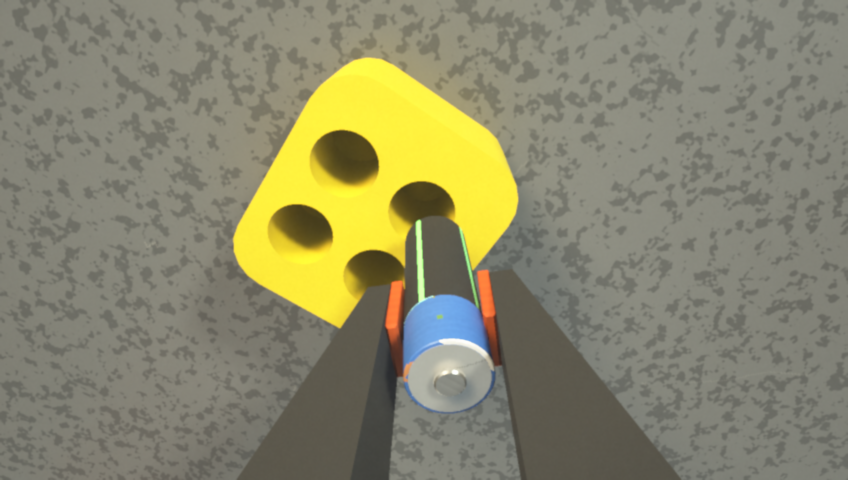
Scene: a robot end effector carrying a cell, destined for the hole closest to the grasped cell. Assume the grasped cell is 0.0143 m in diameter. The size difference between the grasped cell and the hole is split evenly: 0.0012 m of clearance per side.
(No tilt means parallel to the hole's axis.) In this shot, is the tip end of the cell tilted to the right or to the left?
It's tilted to the left.
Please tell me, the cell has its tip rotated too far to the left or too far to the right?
Too far to the left.
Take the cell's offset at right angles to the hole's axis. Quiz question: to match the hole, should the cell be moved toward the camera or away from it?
Toward it
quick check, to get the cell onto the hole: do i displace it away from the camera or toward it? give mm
toward the camera, 5 mm
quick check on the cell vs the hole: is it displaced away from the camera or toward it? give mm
away from the camera, 5 mm
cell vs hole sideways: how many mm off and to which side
4 mm, right
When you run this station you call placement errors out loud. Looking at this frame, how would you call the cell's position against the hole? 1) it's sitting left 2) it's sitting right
2
